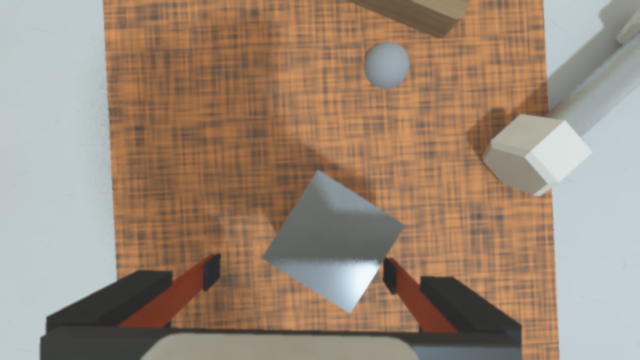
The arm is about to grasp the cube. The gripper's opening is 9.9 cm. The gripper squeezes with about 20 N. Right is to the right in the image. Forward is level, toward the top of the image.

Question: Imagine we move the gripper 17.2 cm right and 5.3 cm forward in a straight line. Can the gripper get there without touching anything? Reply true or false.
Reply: false
